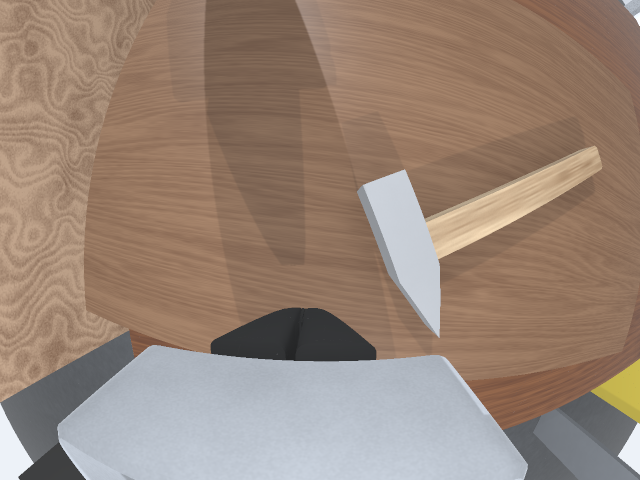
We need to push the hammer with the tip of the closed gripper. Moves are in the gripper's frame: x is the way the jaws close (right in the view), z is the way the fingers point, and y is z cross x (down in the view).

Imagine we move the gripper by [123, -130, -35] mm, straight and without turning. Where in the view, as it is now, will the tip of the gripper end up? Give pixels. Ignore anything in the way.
[534, 88]

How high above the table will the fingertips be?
65 mm

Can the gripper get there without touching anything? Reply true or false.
true

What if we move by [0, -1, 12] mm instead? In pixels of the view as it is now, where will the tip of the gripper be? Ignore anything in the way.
[306, 310]

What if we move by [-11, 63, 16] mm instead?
[292, 388]
